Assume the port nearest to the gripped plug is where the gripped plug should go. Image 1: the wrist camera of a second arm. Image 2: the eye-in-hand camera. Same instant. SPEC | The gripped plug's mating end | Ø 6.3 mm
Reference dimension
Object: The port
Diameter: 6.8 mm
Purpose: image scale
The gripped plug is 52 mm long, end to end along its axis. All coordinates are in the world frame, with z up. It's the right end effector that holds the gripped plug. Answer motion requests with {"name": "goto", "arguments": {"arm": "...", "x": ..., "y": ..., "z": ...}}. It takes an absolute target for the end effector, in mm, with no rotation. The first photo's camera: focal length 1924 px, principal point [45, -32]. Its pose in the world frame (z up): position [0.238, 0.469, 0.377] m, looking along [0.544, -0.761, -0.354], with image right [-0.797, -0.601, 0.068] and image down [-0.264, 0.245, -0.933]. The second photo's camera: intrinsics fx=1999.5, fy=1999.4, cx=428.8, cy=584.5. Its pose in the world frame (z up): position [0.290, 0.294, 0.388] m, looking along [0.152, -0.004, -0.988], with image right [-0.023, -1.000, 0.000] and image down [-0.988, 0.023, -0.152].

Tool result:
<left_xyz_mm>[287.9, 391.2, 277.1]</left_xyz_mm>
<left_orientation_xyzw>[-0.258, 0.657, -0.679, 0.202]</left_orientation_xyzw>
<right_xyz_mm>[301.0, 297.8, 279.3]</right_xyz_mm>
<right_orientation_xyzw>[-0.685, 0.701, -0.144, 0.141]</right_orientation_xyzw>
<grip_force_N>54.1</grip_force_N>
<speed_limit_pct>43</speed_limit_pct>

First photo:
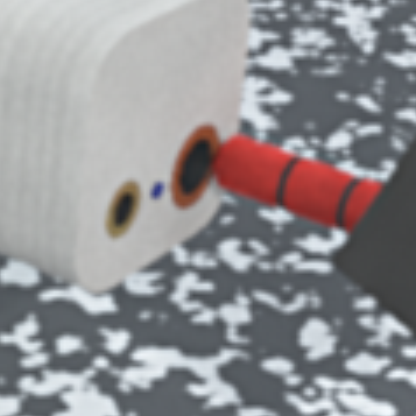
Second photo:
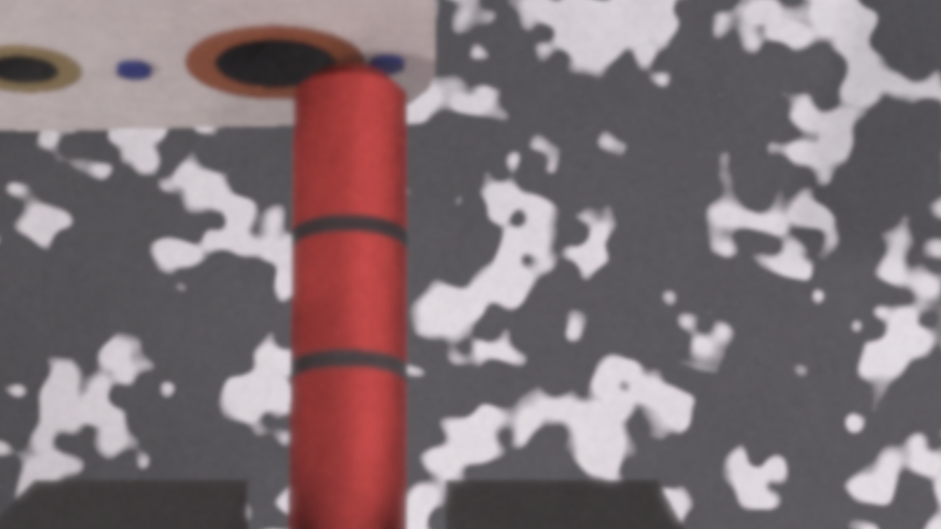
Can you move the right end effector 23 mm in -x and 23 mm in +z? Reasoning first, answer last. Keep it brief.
Now at [301.0, 297.8, 279.3]
Move by [-23.0, 0.0, 23.0]
x: 301.0 - 23.0 = 278.0
y: 297.8 + 0.0 = 297.8
z: 279.3 + 23.0 = 302.3
Final answer: {"name": "goto", "arguments": {"arm": "right", "x": 278.0, "y": 297.8, "z": 302.3}}
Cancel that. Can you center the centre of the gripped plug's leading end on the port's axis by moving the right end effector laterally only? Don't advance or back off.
{"name": "goto", "arguments": {"arm": "right", "x": 301.0, "y": 302.0, "z": 279.4}}
